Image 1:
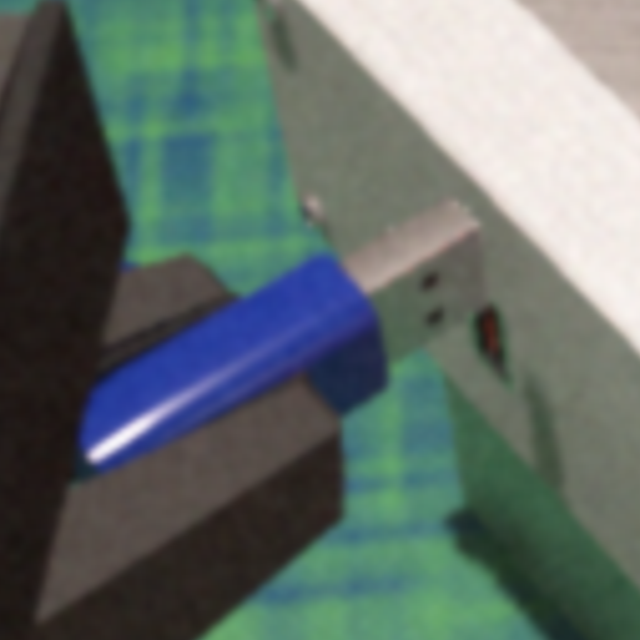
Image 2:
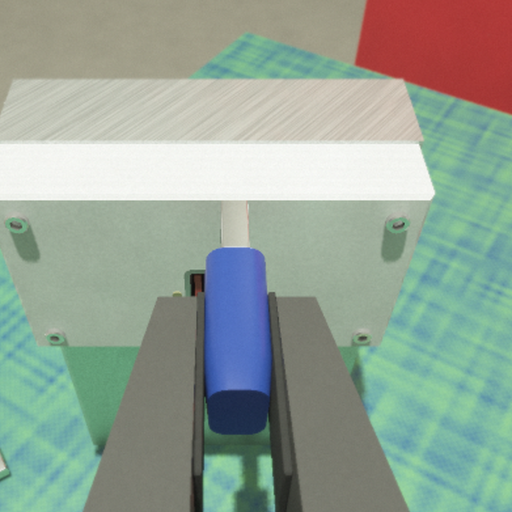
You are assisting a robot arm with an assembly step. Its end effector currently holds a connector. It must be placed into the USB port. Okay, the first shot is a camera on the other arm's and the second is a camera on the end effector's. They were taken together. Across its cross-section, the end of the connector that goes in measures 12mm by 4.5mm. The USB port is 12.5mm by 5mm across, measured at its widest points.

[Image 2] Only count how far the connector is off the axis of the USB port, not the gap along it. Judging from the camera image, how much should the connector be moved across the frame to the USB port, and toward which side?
5.9 mm toward the left
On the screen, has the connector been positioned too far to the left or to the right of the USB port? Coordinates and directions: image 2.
It has been positioned too far to the right.
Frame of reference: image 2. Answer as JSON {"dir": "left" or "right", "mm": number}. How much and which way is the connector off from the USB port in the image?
{"dir": "right", "mm": 5.9}
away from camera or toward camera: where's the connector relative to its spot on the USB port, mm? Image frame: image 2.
toward camera, 22.5 mm
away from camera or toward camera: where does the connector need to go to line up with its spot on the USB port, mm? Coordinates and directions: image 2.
away from camera, 22.5 mm
